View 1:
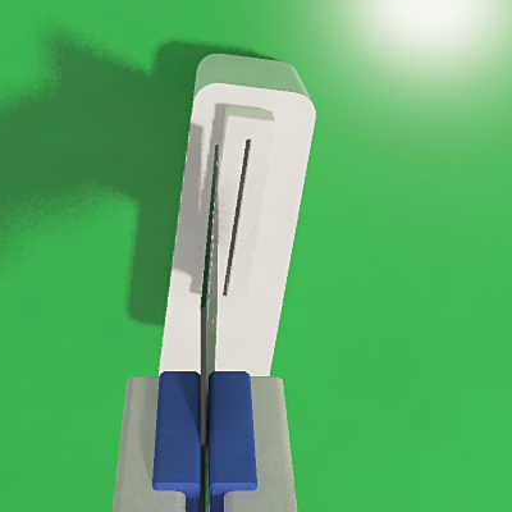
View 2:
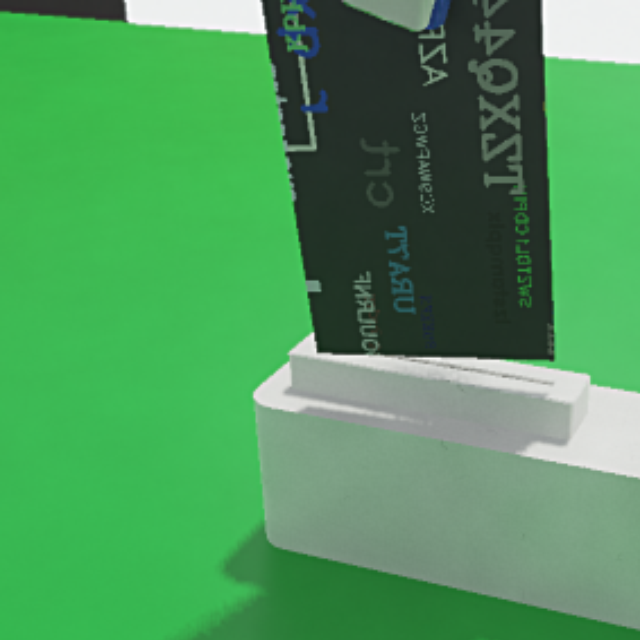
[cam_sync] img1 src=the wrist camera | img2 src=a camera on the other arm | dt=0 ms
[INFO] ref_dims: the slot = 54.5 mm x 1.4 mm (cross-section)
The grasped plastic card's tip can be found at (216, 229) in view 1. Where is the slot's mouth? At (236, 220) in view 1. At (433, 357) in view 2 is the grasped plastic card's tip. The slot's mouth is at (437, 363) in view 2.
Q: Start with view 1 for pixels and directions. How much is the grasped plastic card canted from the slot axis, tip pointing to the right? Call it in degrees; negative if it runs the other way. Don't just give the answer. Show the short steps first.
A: Tip at (216, 229)
50 mm back along its center line: (210, 328)
If it were straight, that would be at (217, 345)
The difference has a component of 6.0 px to the left
At about 4.44 px/mm, that's 6.0 / 4.44 = 1.4 mm
Its back end leans asin(1.4 / 50) = 2° that way, so its tip points to the right
Answer: 2
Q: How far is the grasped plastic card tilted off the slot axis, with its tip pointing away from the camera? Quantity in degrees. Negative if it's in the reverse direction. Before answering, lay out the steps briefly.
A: Tip at (216, 229)
50 mm back along its center line: (210, 328)
If it were straight, that would be at (217, 345)
The difference has a component of 16.7 px nearer to the camera
At about 3.83 px/mm, that's 16.7 / 3.83 = 4.4 mm
Its back end leans asin(4.4 / 50) = 5° that way, so its tip points further from the camera
Answer: 5
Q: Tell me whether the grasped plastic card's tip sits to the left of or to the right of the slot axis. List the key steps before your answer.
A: Tip at (216, 229), slot at (236, 220)
Gap along the axis ≈ 4.4 mm
Pushed straight in, it lands at (216, 222)
Its miss has a component of 19.8 px to the left
Scale that way ≈ 3.21 px/mm
Offset = 19.8 / 3.21 = 6.2 mm
Answer: left
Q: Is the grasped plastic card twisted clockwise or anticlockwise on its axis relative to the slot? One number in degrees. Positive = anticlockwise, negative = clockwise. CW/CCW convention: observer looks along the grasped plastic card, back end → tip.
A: 7
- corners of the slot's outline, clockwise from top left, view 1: (245, 142), (250, 142), (227, 294), (222, 293)
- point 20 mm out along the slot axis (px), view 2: (437, 278)
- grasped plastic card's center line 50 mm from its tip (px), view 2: (410, 124)
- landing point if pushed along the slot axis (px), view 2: (433, 375)
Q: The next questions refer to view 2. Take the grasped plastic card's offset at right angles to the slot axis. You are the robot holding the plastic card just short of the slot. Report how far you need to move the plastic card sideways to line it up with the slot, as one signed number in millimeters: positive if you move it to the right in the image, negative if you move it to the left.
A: +0.8 mm
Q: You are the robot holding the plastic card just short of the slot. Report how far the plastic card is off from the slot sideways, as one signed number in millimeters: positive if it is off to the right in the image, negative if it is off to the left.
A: -0.8 mm
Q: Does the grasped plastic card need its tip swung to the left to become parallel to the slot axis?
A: yes
